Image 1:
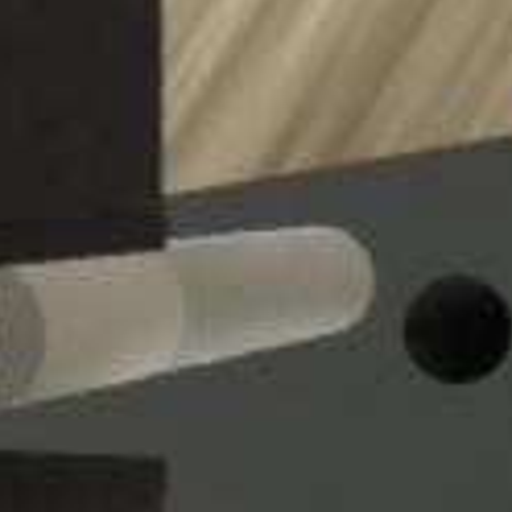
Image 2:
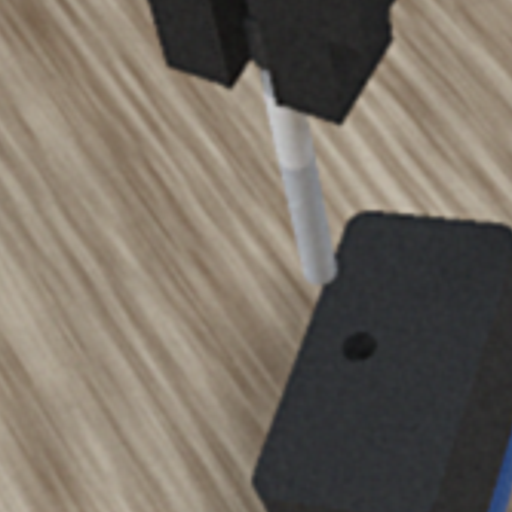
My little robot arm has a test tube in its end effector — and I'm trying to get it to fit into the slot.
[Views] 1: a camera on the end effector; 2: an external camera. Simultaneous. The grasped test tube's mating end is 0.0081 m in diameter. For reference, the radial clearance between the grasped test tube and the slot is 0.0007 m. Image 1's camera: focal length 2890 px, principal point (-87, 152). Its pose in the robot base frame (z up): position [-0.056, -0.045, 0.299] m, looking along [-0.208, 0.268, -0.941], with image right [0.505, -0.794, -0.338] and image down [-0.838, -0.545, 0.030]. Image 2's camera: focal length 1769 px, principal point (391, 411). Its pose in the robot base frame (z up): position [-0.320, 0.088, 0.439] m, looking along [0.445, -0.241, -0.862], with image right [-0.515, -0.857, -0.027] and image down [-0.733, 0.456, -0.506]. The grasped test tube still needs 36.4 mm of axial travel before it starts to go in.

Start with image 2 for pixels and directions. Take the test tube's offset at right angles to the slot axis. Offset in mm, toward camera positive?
2.1 mm
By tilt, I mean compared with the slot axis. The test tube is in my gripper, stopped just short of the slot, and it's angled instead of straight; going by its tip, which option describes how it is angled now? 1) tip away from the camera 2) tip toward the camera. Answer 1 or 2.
1
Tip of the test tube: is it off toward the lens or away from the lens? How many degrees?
Away from the lens, 7°
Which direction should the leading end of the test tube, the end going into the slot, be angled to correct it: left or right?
right
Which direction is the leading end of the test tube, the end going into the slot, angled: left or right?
left
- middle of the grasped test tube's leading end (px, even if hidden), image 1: (324, 279)
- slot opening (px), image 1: (457, 329)
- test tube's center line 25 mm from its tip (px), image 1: (229, 294)
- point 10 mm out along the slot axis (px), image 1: (434, 317)
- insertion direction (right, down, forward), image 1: [0.36, 0.15, 0.92]
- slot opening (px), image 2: (359, 346)
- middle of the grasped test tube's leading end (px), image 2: (320, 272)
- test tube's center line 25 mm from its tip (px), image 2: (308, 214)
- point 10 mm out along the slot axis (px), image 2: (350, 324)
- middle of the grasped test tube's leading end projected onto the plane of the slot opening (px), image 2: (353, 356)
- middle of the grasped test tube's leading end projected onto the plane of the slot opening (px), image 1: (421, 327)
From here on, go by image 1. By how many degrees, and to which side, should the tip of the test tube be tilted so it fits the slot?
2° to the left
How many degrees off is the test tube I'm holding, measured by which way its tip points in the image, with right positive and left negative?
2°
